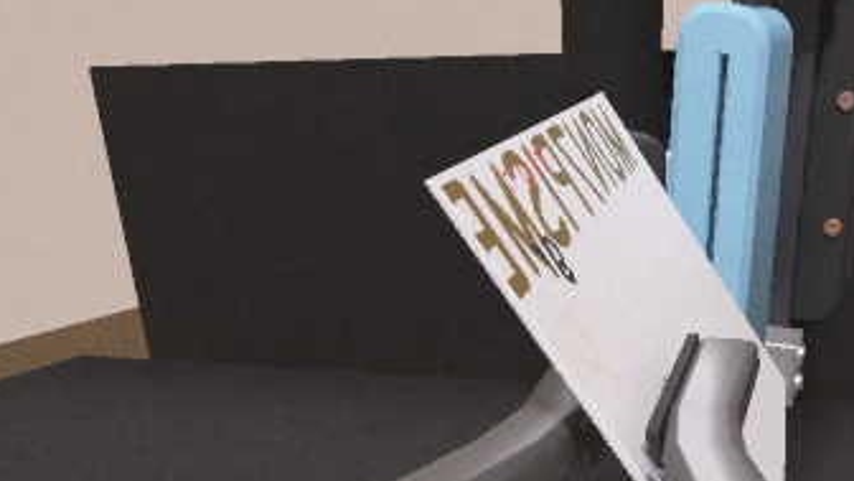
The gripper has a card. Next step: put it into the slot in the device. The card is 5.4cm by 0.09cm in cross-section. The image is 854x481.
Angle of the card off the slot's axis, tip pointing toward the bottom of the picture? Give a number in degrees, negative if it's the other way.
-1

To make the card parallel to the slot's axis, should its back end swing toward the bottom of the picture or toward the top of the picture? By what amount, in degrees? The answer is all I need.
1 deg up

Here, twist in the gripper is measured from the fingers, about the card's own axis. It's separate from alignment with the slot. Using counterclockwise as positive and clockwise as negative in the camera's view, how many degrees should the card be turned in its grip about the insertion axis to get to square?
-30°

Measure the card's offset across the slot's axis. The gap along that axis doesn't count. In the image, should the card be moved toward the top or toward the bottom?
Top

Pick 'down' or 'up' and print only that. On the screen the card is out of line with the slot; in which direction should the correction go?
up

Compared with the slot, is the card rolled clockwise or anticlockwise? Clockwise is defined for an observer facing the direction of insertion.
anticlockwise

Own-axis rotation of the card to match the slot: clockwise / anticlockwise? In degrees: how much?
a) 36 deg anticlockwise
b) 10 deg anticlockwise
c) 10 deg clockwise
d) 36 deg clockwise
d
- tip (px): [695, 244]
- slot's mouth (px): [712, 209]
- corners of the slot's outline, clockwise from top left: [720, 62], [727, 63], [704, 347], [698, 346]
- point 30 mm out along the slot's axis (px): [676, 241]
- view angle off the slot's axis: 14 deg
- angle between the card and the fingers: 9 deg
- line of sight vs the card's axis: 13 deg

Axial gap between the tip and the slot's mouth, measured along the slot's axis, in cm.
Unclear when looking along the axis: roughly 2.00 to 4.20 cm. A look from the side would help.
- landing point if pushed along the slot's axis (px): [725, 215]
